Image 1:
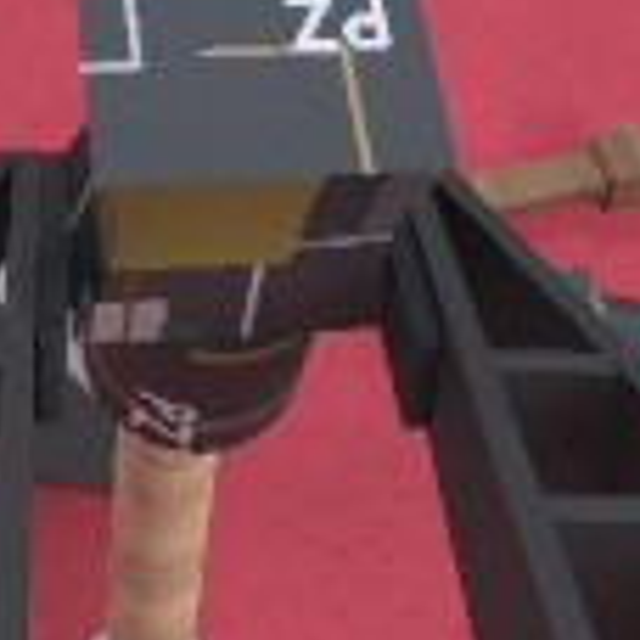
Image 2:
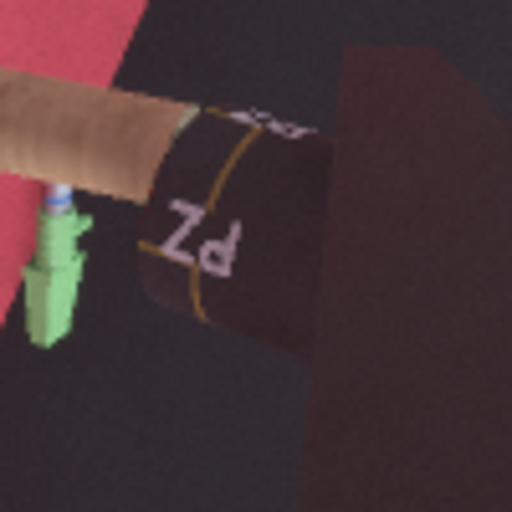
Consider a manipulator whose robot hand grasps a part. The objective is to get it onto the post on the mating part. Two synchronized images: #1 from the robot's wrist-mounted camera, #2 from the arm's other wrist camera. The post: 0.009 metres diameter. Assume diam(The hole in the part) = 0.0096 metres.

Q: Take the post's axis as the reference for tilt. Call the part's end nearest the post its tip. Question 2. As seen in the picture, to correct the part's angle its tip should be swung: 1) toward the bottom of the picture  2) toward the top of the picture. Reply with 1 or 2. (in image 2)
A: 1
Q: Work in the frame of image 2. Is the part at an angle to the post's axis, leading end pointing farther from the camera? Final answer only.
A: yes
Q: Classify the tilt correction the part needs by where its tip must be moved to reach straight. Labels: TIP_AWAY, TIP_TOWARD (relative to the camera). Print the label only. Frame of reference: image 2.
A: TIP_TOWARD
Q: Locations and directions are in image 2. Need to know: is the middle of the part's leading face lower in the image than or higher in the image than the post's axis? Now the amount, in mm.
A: lower, 3.5 mm
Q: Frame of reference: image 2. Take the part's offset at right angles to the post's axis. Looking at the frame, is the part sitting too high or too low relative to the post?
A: Too low
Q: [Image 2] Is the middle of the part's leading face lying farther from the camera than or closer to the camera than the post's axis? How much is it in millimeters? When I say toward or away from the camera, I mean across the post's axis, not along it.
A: closer, 4.5 mm
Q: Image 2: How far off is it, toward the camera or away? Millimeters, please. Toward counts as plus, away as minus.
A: +4.5 mm
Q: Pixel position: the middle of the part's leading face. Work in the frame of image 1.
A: (190, 349)
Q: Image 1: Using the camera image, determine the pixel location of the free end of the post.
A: (179, 310)
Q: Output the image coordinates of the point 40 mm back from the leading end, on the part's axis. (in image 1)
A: (261, 74)
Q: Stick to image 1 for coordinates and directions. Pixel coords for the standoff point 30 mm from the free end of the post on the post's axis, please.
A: (201, 68)
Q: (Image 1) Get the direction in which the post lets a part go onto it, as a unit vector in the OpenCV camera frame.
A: [-0.01, 0.70, 0.71]
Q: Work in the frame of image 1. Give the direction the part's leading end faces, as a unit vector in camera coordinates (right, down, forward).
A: [-0.06, 0.59, 0.80]
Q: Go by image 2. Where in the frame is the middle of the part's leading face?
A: (192, 202)
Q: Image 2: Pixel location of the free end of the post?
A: (185, 157)
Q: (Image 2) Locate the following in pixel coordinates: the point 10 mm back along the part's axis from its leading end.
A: (299, 241)
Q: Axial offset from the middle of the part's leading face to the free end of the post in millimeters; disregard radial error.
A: 3.1 mm
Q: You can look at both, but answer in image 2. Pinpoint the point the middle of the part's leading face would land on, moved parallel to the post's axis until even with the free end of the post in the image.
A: (157, 194)
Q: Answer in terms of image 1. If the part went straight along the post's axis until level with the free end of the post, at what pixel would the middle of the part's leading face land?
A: (188, 371)
